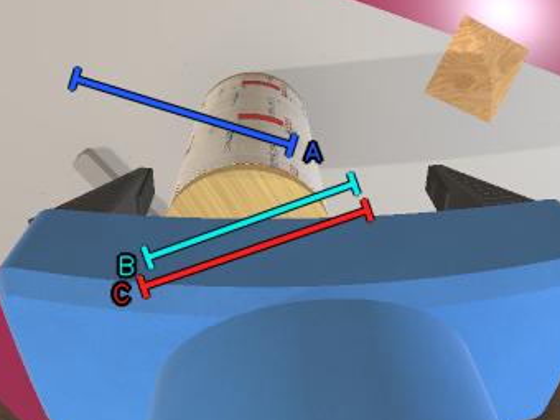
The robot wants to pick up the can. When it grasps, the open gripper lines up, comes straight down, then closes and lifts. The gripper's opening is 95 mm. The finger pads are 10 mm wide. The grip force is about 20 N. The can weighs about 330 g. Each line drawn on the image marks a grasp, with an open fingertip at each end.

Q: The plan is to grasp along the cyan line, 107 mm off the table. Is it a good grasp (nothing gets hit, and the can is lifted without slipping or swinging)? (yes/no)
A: yes
